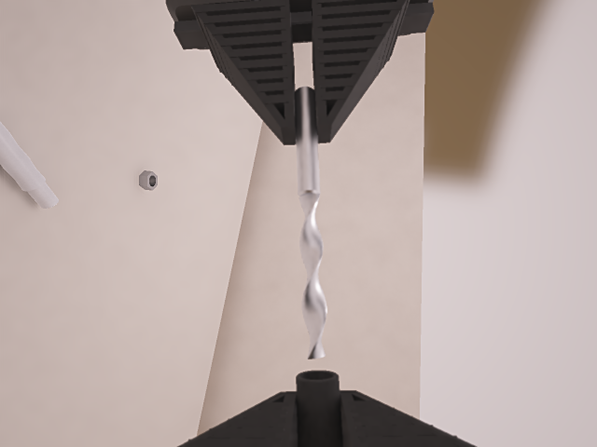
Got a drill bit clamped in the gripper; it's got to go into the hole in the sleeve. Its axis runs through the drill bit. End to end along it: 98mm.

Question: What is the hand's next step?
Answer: It's lined up and straight, so push it straight in.
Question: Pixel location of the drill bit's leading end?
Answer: x=316, y=356
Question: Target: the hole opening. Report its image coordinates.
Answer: x=317, y=375
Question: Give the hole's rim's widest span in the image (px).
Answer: 33
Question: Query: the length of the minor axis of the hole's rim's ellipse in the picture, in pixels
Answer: 9
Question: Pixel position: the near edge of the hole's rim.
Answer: x=317, y=379
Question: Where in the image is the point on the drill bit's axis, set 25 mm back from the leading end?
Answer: x=312, y=276
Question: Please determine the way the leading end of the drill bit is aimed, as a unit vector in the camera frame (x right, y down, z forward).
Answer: [0.03, 0.97, -0.25]
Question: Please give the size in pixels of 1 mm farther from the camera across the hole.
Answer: 0.9
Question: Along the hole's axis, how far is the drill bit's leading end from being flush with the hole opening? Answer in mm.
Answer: 5.2 mm
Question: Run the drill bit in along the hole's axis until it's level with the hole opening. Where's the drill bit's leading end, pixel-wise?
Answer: x=317, y=375
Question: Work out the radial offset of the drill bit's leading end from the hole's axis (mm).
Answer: 0.0
